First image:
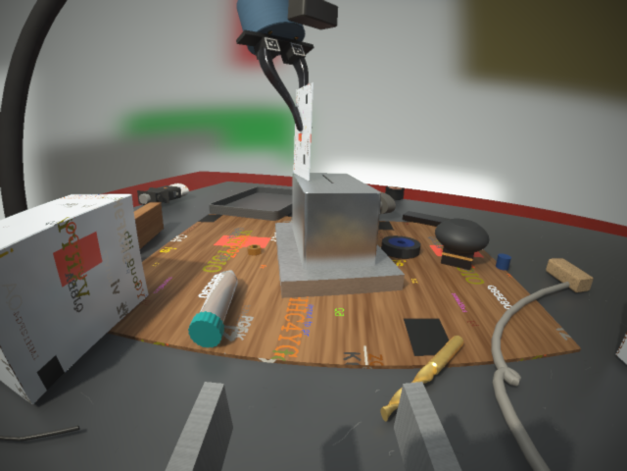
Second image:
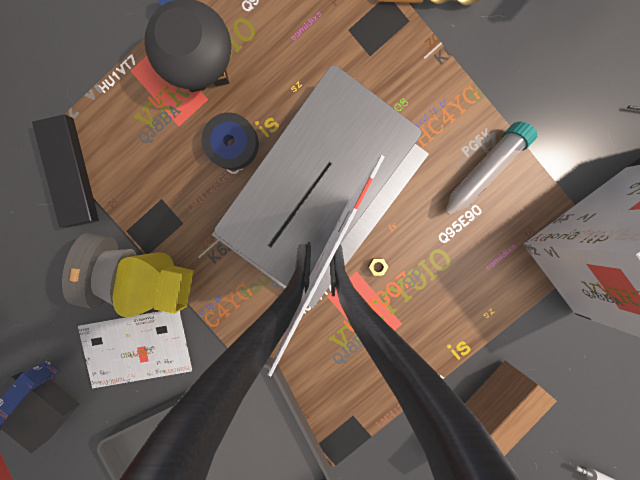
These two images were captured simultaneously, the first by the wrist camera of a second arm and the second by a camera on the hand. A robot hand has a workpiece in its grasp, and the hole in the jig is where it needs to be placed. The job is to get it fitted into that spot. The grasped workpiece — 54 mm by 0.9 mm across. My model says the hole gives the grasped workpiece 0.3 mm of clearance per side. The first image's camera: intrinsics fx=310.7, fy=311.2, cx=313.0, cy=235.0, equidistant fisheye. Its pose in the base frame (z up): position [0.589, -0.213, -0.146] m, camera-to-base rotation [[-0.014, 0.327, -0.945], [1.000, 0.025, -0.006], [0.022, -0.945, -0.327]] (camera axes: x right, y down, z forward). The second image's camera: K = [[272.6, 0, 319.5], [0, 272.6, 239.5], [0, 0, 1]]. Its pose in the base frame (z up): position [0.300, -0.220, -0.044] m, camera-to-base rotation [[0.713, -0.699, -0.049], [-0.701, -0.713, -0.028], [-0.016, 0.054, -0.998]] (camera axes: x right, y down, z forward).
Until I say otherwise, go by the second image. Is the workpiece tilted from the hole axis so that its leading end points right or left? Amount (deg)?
right, 1°
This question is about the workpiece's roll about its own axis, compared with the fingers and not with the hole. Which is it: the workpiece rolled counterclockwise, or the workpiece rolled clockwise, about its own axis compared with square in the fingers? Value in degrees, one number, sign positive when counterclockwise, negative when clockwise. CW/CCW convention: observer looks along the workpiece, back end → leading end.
-27
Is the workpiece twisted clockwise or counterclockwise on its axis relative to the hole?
counterclockwise
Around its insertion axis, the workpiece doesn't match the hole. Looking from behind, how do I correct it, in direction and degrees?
Clockwise by 9°
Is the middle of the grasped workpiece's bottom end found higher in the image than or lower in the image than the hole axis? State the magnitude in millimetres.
lower, 21.3 mm
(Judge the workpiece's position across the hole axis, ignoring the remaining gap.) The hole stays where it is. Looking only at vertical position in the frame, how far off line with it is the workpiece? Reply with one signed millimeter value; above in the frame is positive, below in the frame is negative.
-21.3 mm
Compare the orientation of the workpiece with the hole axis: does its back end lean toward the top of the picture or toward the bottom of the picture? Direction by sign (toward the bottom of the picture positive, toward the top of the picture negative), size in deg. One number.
-1
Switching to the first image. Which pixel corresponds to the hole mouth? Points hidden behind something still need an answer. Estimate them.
(327, 178)
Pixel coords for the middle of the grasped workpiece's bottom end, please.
(300, 176)
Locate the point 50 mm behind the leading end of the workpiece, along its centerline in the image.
(302, 124)
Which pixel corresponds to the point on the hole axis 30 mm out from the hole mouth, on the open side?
(328, 146)
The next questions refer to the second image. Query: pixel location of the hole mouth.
(299, 204)
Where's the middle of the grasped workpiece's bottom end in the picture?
(326, 245)
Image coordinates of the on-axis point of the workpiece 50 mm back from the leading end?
(326, 253)
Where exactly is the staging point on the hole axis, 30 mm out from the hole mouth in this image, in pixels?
(293, 199)
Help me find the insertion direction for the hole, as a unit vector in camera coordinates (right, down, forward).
[0.02, -0.05, 1.00]
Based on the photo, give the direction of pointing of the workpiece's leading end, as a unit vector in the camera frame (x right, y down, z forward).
[0.03, -0.04, 1.00]
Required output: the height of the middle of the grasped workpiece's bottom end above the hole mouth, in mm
0.6 mm
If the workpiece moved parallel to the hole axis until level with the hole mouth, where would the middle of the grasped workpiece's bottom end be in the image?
(326, 244)
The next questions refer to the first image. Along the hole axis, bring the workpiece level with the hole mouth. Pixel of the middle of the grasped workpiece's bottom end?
(300, 177)
